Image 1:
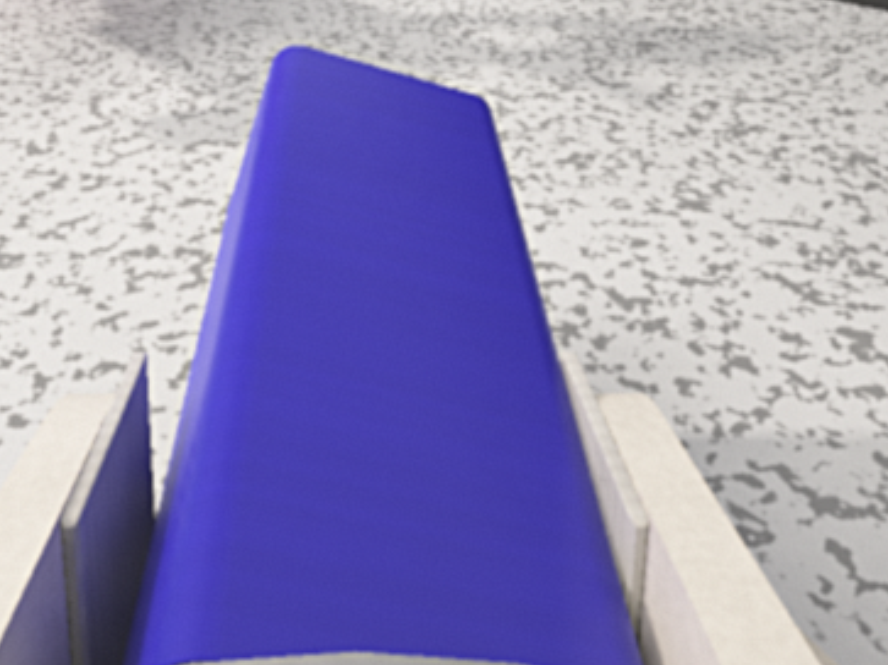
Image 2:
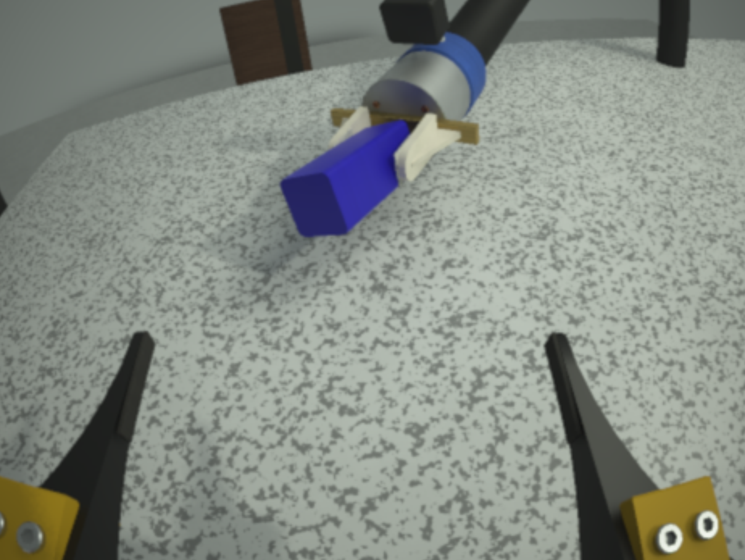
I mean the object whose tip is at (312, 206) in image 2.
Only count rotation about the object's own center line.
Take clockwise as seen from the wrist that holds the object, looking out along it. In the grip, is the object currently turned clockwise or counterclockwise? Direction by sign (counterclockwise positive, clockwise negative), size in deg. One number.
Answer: -17
